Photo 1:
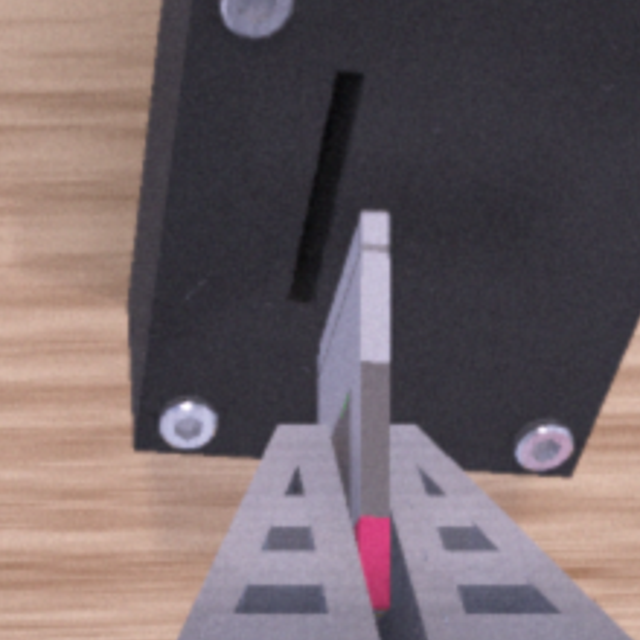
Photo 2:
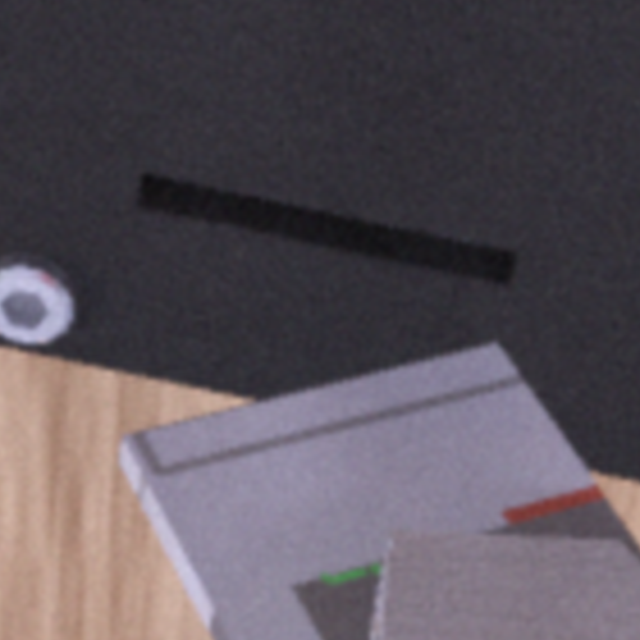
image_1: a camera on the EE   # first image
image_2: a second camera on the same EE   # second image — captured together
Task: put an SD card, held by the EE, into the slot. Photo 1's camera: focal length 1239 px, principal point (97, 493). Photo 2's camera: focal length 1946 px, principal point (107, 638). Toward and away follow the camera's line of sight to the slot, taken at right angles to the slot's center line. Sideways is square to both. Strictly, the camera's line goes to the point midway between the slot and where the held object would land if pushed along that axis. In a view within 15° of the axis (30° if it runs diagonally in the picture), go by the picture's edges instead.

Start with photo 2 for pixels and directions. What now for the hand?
Tilt the SD card's back end 30.0° to the left and 7.0° toward the viewer, pivoting on its leading end. Roll it 5.4° clockwise, as seen from its back end. Then guide it straight in.
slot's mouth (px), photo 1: (324, 195)
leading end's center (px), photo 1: (350, 284)
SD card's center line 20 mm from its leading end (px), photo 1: (348, 501)
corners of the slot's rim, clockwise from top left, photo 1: (337, 71), (364, 73), (312, 304), (288, 302)
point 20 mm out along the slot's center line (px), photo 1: (358, 306)
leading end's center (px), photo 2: (310, 398)
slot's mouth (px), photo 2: (327, 231)
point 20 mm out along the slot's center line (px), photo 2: (303, 439)
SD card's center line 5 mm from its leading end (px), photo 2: (347, 458)
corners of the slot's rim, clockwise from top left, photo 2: (143, 175), (521, 256), (509, 287), (136, 208)
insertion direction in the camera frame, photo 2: [0.15, -0.73, 0.67]
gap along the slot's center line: 16.3 mm
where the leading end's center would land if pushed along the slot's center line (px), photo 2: (329, 232)
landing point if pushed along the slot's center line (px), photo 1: (323, 196)
